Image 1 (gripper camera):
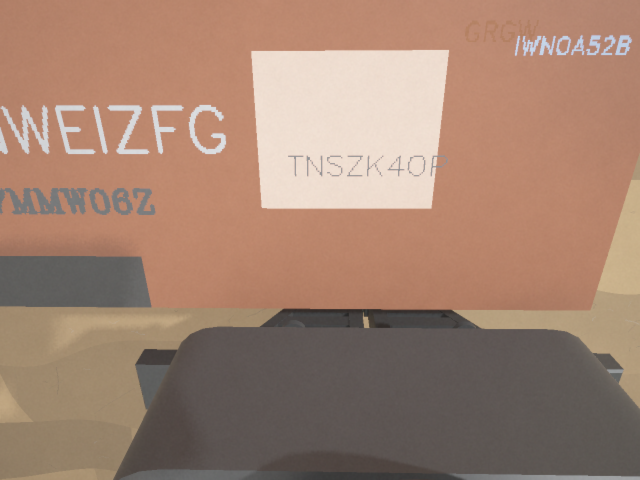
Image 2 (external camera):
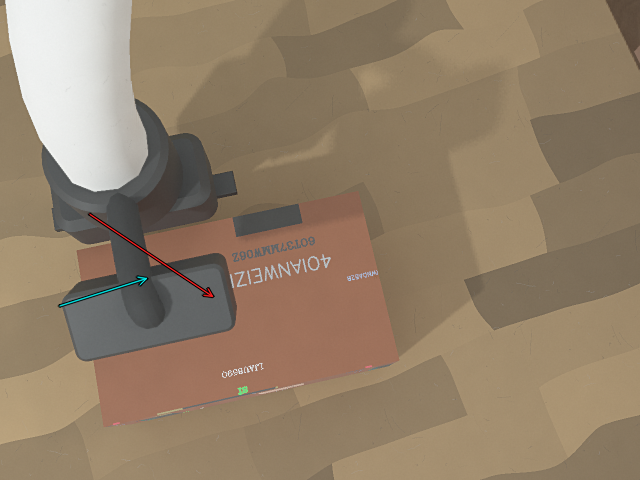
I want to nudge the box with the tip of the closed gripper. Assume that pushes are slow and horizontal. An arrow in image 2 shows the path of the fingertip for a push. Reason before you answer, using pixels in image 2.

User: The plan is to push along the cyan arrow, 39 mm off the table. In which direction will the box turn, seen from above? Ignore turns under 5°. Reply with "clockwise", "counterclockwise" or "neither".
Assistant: Center of mass: [241, 311]
Path: [59, 305] to [146, 278]
Looking along the push, its line passes 34 mm left of the center of mass.
Pushing on the left turns it clockwise.
Answer: clockwise
